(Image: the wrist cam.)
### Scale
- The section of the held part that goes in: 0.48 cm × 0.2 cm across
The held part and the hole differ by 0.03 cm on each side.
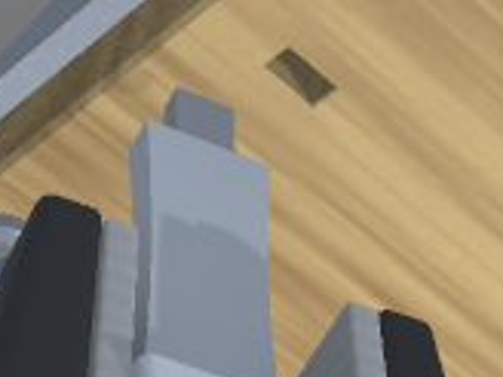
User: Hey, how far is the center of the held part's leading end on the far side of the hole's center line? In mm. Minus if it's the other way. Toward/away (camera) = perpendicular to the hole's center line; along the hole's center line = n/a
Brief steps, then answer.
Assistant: Tip at [199, 106], hole at [299, 78]
Gap along the axis ≈ 3.8 mm
Pushed straight in, it lands at [200, 75]
Its miss has a component of 1.6 px closer to the camera
Scale that way ≈ 10.32 px/mm
Offset = 1.6 / 10.32 = 0.2 mm
Answer: -0.2
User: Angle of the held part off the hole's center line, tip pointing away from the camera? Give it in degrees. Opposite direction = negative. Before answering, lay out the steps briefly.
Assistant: Tip at [199, 106]
20 mm back along its center line: [201, 296]
If it were straight, that would be at [190, 300]
The difference has a component of 3.9 px closer to the camera
At about 11.23 px/mm, that's 3.9 / 11.23 = 0.3 mm
Its back end leans asin(0.3 / 20) = 1° that way, so its tip points farther from the camera
Answer: 1
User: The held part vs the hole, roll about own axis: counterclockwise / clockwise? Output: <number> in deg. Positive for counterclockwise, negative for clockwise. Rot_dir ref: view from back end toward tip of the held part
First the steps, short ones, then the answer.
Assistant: Across its tip, its midline runs from [170, 95] to [227, 117]
Matched to the hole, that would run from [176, 88] to [221, 124]
So it's rolled about 18° counterclockwise
Answer: 18
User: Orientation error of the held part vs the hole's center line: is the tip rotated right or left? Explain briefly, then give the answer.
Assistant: Tip at [199, 106]
20 mm back along its center line: [201, 296]
If it were straight, that would be at [190, 300]
The difference has a component of 11.3 px right
At about 15.44 px/mm, that's 11.3 / 15.44 = 0.7 mm
Its back end leans asin(0.7 / 20) = 2° that way, so its tip points left
Answer: Left
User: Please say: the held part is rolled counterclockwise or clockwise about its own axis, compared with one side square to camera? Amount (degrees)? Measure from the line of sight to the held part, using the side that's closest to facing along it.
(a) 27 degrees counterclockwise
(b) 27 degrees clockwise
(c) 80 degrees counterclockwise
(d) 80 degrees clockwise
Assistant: b
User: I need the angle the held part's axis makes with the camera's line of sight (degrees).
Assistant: 38
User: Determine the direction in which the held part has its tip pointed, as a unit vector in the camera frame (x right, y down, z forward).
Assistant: [-0.01, -0.50, 0.86]
